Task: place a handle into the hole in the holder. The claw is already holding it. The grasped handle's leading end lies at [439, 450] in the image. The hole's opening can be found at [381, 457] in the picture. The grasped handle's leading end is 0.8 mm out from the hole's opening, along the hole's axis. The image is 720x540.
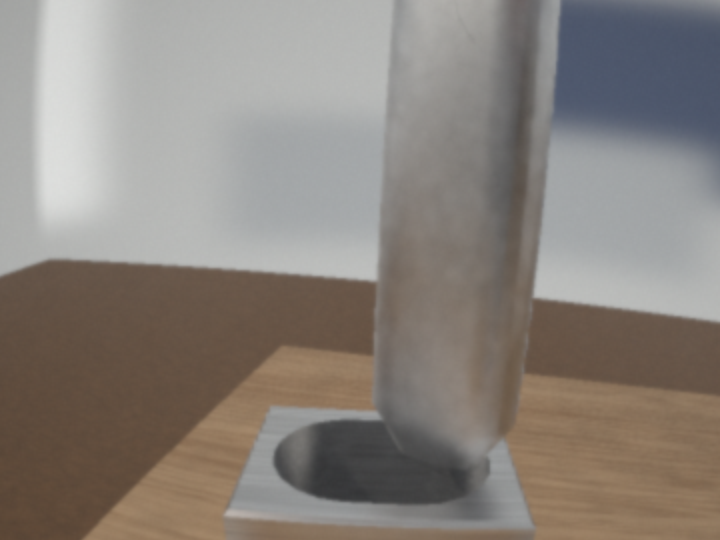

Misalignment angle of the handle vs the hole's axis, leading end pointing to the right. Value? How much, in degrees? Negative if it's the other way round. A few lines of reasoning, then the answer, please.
Leading end at [439, 450]
30 mm back along its center line: [470, 73]
If it were straight, that would be at [470, 73]
The difference has a component of 0.2 px to the left
At about 14.12 px/mm, that's 0.2 / 14.12 = 0.0 mm
Its tail end leans asin(0.0 / 30) = 0° that way
Answer: 0
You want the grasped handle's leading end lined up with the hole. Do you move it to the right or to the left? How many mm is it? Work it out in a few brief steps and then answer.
Leading end at [439, 450], hole at [381, 457]
Gap along the axis ≈ 0.8 mm
Pushed straight in, it lands at [438, 458]
Its miss has a component of 56.5 px to the right
Scale that way ≈ 11.85 px/mm
Offset = 56.5 / 11.85 = 4.8 mm
Answer: 4.8 mm left
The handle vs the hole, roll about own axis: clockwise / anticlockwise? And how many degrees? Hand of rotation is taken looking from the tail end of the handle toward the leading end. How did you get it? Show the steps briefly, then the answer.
Across its leading end, its midline runs from [401, 439] to [479, 462]
Matched to the hole, that would run from [396, 449] to [481, 452]
So it's rolled about 28° clockwise
Answer: 28° clockwise
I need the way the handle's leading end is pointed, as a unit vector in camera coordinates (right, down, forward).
[-0.06, 0.93, 0.36]
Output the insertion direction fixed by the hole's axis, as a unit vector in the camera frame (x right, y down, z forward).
[-0.07, 0.93, 0.36]
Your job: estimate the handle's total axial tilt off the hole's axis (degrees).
0
